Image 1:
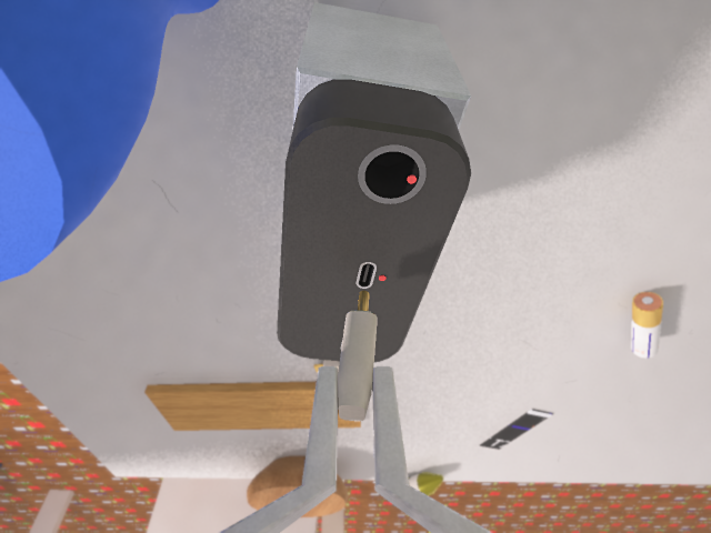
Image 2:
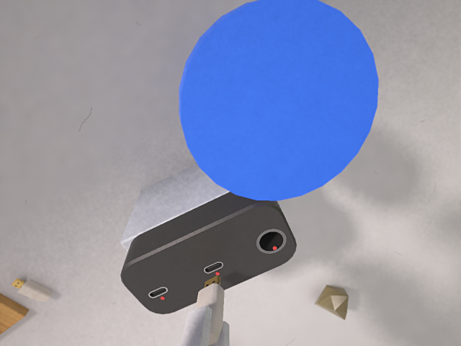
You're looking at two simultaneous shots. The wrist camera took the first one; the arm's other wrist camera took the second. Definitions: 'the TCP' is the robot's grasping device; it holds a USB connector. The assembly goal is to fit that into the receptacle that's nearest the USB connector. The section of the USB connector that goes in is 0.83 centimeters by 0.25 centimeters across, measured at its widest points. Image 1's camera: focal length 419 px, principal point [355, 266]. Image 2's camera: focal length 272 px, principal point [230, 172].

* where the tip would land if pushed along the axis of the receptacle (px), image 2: [211, 267]
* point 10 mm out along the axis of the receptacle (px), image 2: [214, 283]
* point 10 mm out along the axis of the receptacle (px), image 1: [366, 303]
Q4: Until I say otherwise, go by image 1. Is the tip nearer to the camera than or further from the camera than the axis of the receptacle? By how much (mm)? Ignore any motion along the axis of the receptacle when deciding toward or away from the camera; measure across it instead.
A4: further, 1 mm
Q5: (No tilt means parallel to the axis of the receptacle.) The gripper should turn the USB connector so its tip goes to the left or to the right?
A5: So the tip goes to the left.
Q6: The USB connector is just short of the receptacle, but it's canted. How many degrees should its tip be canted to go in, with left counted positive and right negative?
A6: +6°
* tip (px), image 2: [212, 279]
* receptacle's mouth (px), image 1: [366, 275]
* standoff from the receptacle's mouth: 8 mm
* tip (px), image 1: [364, 299]
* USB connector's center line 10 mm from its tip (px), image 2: [210, 297]
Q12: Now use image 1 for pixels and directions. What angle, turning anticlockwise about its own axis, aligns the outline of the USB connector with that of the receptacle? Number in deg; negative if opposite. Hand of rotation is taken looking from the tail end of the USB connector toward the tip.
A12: -9
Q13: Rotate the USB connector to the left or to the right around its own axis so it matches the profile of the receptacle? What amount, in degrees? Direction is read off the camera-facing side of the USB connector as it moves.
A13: right, 9°
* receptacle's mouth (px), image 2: [213, 267]
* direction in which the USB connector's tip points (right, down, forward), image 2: [0.02, -0.39, 0.92]
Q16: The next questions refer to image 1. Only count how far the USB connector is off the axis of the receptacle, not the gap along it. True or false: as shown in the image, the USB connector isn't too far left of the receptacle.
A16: False
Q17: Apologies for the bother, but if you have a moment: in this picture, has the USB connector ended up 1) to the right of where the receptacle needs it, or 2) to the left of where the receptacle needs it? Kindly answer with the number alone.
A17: 2
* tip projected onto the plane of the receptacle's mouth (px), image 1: [363, 276]
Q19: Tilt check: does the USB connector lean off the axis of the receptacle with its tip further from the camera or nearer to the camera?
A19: nearer
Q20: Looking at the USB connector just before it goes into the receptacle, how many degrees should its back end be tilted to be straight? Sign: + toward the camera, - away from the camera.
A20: +5°
